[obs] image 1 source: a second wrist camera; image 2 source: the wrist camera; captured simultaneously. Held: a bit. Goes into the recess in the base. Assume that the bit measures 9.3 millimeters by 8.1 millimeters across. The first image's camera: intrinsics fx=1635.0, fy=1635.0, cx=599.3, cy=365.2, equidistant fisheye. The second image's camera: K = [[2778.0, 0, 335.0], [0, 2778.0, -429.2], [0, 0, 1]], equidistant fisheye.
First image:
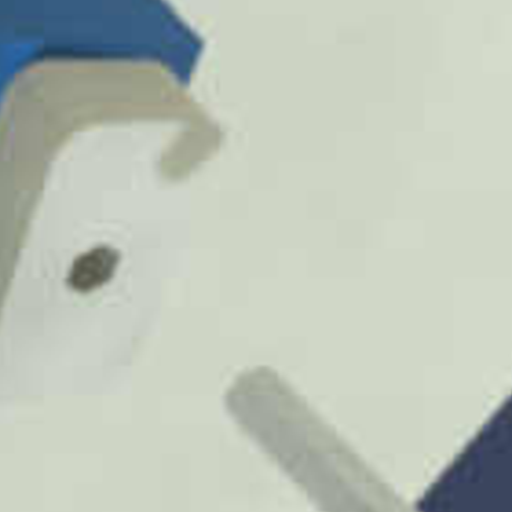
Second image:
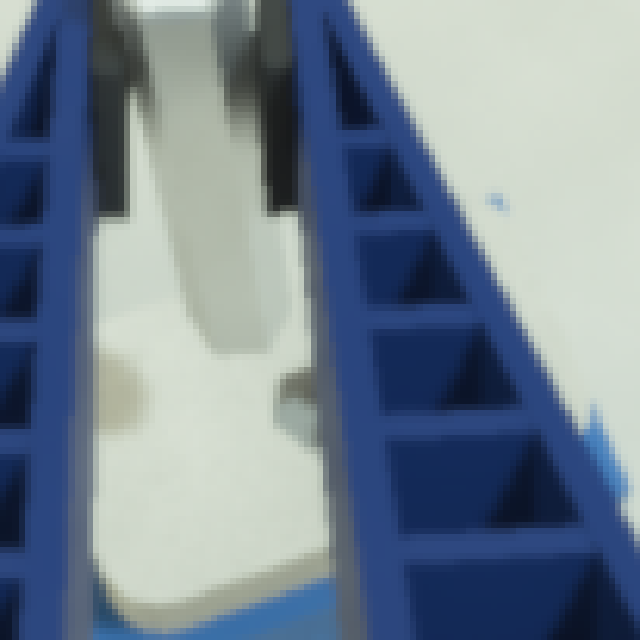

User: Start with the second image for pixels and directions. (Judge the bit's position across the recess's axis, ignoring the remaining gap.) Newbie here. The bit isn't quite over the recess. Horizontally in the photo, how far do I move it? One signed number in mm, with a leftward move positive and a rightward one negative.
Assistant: -7 mm
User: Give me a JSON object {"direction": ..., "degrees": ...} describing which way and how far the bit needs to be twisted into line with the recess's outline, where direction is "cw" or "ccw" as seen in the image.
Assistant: {"direction": "ccw", "degrees": 18}
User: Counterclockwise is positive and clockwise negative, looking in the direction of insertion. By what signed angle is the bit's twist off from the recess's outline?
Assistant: -18°
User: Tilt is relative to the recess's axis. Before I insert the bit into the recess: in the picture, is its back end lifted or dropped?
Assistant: Lifted
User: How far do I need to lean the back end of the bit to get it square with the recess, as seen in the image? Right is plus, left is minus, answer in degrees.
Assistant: 3°
